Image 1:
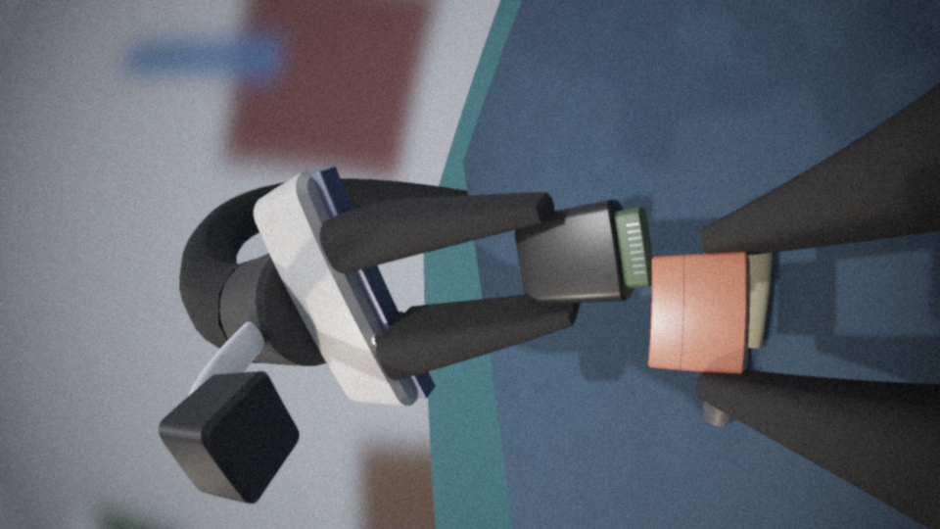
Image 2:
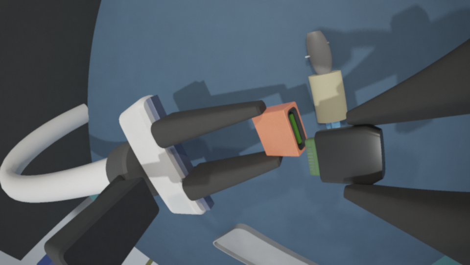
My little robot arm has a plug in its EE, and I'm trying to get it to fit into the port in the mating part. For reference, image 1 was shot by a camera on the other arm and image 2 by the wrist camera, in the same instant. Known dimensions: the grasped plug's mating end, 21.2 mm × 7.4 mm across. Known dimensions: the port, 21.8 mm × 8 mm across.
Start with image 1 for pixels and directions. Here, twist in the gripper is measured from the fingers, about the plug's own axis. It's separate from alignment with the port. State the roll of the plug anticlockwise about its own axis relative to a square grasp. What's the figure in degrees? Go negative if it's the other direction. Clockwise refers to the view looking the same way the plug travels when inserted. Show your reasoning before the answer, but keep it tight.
Across its leading end, its midline runs from (641, 207) to (652, 285)
Square in the fingers, that would run from (638, 209) to (655, 280)
So it's rolled about 19° anticlockwise
=> 19

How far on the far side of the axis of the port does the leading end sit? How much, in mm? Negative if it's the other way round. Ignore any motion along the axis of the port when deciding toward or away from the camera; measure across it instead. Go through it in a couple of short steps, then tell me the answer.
Image 1: leading end at (648, 246), port at (659, 311)
Image 2: leading end at (310, 156), port at (297, 128)
Let g be the gap along the axis, d the offset away from image 1's camera, and s the offset downward in image 1
s ≈ -17.4 mm
In image 1 it looks 3.3 mm out along the axis: 0.95 g - 0.31 d - 0.03 s = 3.3
In image 2 it looks 6.4 mm out along the axis: 0.84 g + 0.51 d - 0.18 s = 6.4
Solving: g = 3.3 mm, d = 1.0 mm
=> 1.0

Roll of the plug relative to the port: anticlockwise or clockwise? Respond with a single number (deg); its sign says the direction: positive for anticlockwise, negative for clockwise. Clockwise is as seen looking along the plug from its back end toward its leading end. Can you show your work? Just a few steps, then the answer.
Across its leading end, its midline runs from (641, 207) to (652, 285)
Matched to the port, that would run from (644, 208) to (650, 285)
So it's rolled about 14° clockwise
=> -14

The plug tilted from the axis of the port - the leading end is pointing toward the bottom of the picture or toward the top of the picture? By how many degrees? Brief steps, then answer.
Leading end at (648, 246)
30 mm back along its center line: (556, 257)
If it were straight, that would be at (557, 253)
The difference has a component of 4.7 px toward the bottom of the picture
At about 3.21 px/mm, that's 4.7 / 3.21 = 1.5 mm
Its back end leans asin(1.5 / 30) = 3° that way, so its leading end points toward the top of the picture
=> 3° up

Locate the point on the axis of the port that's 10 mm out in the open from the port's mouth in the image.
(625, 311)

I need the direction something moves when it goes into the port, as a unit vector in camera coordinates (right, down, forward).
[0.67, -0.04, -0.74]

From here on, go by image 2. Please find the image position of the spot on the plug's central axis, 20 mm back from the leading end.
(343, 155)

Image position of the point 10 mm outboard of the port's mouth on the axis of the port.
(313, 127)

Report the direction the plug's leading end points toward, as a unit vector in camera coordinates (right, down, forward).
[-0.56, 0.09, 0.82]

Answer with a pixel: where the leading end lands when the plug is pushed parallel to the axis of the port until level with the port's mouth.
(305, 156)

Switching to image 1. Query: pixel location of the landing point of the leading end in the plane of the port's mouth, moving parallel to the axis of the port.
(659, 245)
